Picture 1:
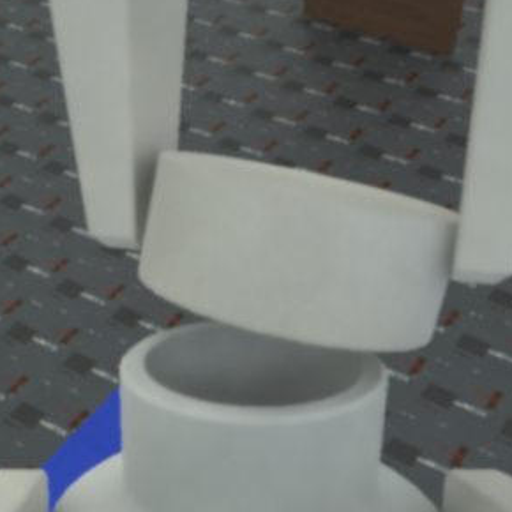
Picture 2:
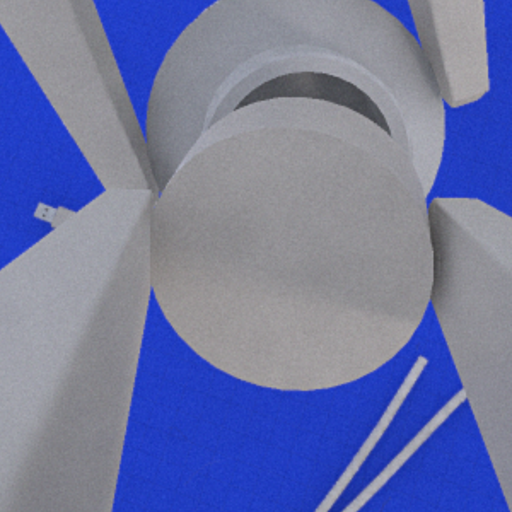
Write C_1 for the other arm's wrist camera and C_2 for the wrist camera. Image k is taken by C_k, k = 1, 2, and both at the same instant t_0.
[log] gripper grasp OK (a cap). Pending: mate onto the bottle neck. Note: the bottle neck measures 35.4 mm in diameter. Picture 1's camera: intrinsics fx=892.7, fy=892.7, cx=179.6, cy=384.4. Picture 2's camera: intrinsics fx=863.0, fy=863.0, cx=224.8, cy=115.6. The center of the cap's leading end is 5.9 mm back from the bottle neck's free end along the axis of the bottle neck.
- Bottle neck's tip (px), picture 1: (252, 361)
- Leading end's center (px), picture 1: (283, 301)
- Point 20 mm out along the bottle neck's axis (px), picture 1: (257, 211)
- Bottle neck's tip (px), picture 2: (306, 159)
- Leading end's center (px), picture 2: (296, 219)
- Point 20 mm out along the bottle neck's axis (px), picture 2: (318, 188)
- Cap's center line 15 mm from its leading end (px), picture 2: (287, 261)
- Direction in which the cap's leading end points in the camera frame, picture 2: [0.17, -0.28, 0.94]
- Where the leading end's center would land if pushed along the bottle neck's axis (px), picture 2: (294, 210)
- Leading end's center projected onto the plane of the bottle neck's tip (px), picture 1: (281, 341)
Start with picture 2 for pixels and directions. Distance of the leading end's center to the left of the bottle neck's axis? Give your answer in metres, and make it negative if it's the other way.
+0.002
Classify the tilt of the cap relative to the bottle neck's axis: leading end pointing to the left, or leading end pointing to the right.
Right
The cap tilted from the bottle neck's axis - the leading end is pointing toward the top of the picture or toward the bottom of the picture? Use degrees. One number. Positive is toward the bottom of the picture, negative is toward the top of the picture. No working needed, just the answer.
-8
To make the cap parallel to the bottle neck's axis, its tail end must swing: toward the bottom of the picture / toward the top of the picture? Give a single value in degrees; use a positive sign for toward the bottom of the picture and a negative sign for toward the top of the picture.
-8
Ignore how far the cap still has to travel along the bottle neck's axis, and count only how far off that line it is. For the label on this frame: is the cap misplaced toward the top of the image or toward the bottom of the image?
Bottom
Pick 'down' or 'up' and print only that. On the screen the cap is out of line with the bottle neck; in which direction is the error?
down
